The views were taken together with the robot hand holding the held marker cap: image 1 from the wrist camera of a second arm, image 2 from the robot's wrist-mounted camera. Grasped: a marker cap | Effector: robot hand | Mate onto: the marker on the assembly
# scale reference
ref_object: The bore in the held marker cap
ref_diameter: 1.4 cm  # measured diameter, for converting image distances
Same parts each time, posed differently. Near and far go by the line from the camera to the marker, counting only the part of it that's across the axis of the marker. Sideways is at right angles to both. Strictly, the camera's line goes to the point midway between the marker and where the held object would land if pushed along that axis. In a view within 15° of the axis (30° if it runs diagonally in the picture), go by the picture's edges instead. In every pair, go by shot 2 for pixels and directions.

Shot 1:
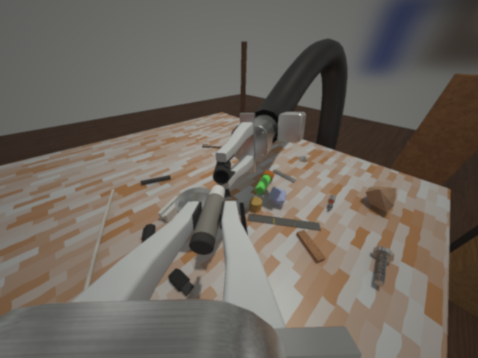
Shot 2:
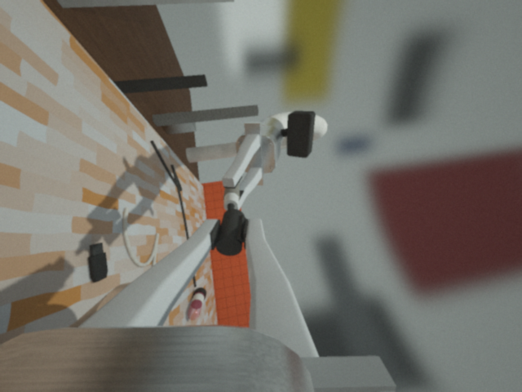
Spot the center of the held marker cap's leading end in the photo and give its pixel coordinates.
[234, 217]

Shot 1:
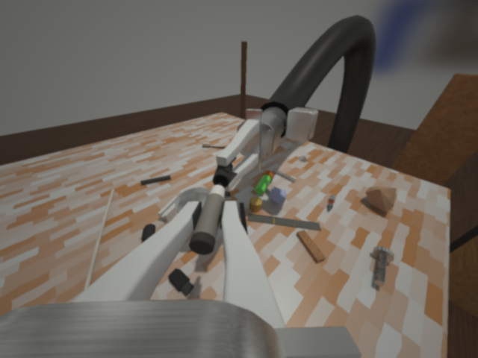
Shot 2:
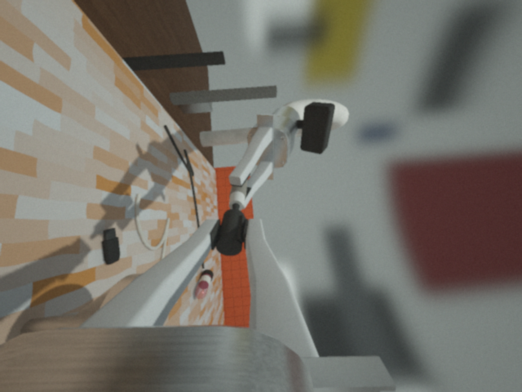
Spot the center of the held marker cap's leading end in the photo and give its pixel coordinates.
[234, 217]

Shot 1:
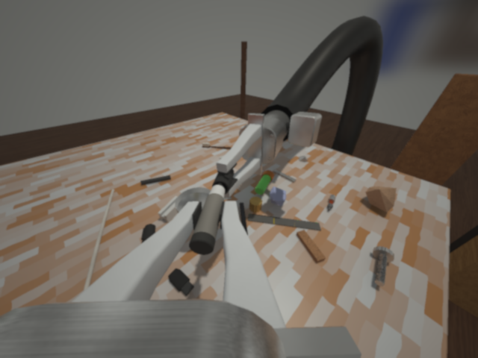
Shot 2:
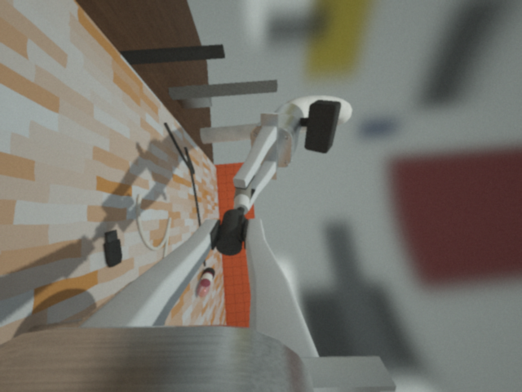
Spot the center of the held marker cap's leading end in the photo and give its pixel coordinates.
[234, 217]

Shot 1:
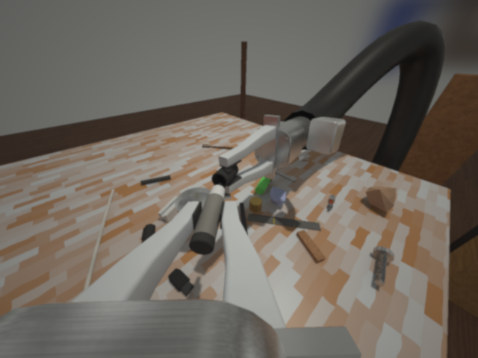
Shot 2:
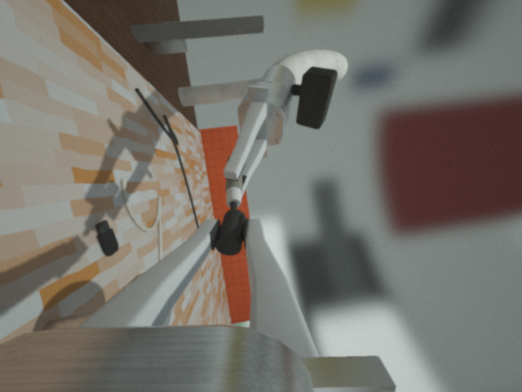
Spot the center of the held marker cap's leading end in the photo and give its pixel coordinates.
[235, 217]

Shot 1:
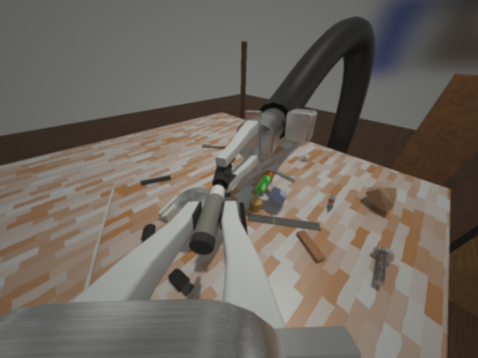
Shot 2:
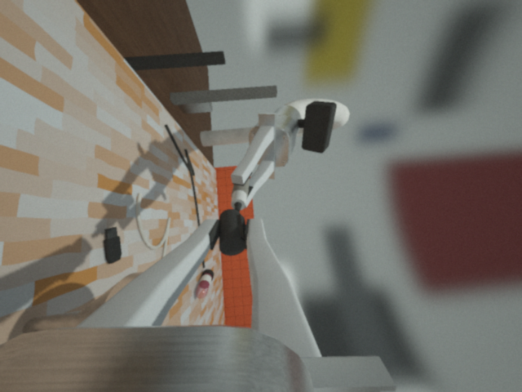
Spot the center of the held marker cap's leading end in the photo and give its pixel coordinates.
[230, 217]

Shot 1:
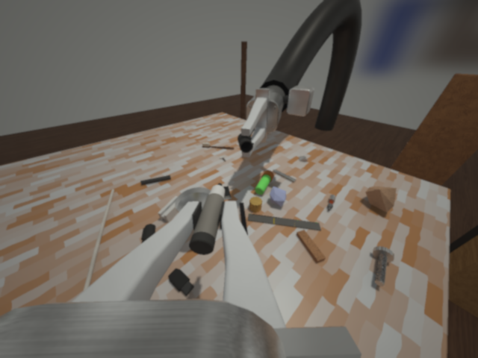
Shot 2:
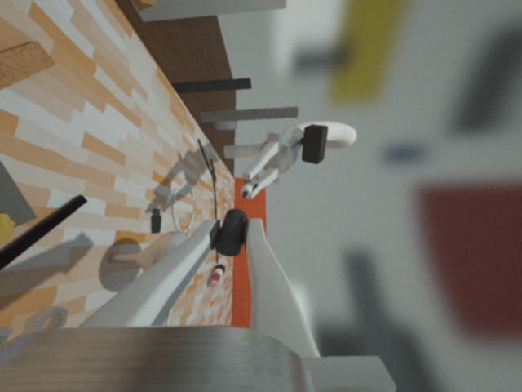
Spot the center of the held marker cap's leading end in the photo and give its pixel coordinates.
[236, 216]
